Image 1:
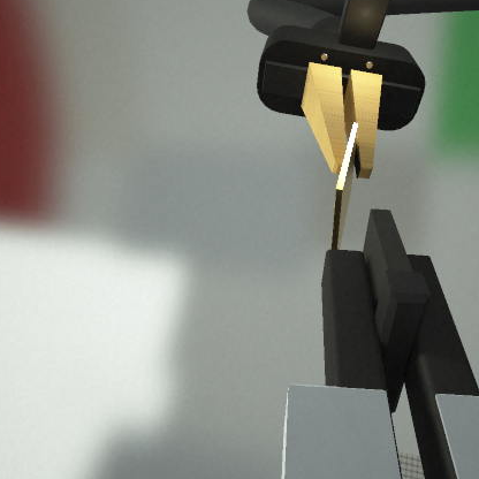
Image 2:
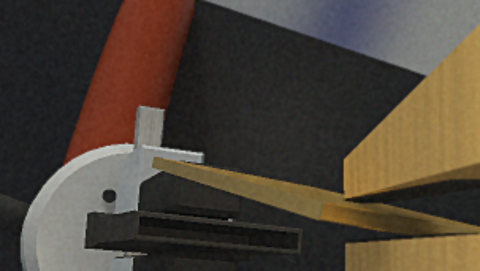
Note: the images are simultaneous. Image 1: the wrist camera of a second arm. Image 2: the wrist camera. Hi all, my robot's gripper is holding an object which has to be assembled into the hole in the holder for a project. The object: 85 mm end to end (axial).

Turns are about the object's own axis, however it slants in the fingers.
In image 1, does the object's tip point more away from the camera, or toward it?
Toward
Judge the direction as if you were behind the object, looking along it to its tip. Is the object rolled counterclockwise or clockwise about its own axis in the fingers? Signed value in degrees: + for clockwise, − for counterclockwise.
8
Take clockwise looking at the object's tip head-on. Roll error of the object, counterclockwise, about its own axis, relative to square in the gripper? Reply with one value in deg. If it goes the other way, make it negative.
8
